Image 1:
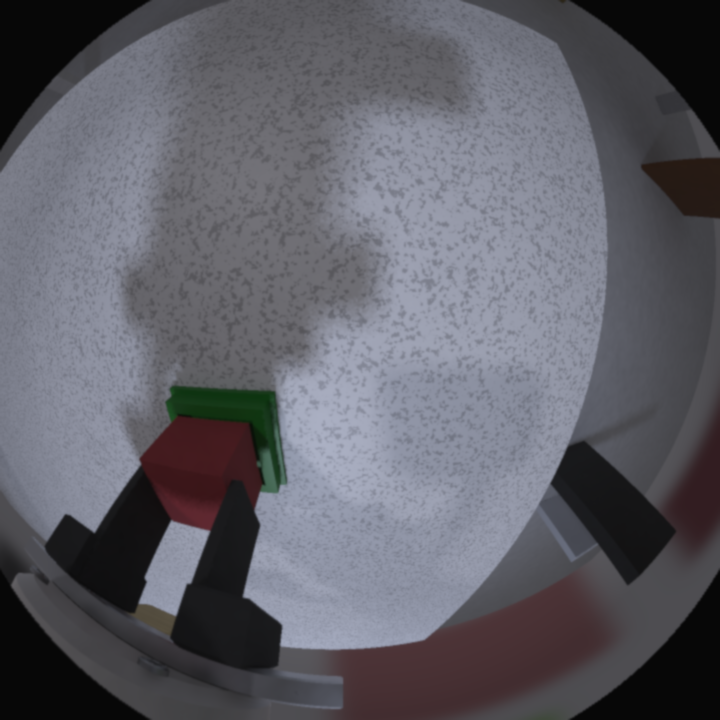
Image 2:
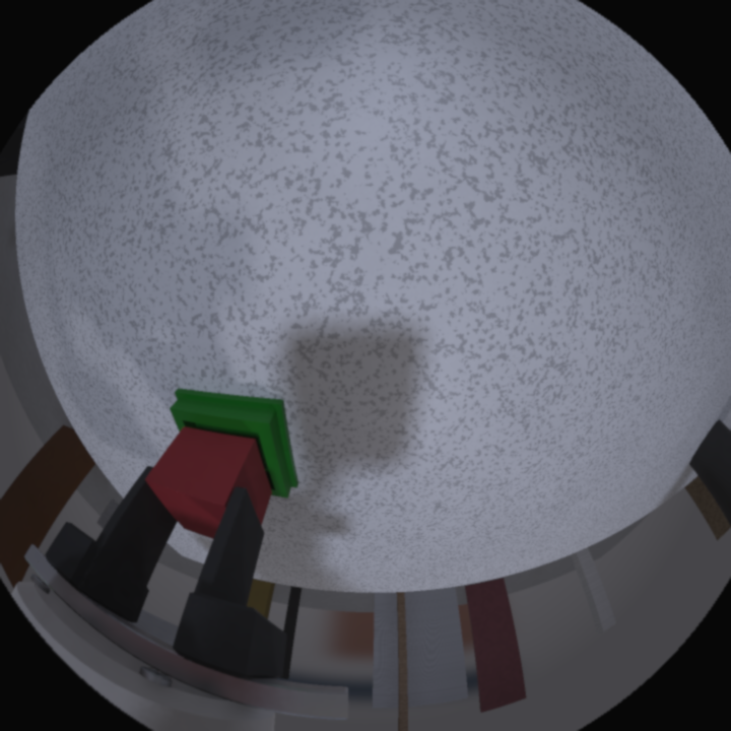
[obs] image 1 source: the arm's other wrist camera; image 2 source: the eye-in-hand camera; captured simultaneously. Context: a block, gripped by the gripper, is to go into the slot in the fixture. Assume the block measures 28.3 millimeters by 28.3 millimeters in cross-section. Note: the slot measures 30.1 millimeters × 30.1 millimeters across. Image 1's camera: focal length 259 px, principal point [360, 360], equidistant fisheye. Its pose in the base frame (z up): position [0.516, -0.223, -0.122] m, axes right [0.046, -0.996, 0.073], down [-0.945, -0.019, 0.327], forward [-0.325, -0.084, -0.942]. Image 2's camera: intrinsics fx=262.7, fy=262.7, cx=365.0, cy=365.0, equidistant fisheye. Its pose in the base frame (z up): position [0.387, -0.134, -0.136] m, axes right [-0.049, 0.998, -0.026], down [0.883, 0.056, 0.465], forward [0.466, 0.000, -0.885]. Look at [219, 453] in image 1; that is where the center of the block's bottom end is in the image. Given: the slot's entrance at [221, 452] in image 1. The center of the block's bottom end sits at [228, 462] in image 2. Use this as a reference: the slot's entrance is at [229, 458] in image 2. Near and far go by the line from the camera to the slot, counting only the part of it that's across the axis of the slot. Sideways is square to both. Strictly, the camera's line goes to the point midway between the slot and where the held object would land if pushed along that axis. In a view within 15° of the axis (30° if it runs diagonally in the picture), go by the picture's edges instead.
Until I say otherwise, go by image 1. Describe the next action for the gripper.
It's lined up and straight, so slide it straight in.
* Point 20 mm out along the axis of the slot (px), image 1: [200, 490]
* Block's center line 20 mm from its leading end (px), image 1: [198, 492]
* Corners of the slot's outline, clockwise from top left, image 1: [176, 413], [252, 420], [265, 485], [198, 476]
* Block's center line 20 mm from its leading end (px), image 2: [205, 507]
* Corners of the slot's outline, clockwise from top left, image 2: [182, 420], [258, 432], [275, 490], [208, 476]
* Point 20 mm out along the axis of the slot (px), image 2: [206, 503]
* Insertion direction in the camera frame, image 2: [0.03, -0.47, 0.88]
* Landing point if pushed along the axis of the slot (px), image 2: [229, 459]
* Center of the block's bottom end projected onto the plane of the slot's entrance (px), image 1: [220, 450]
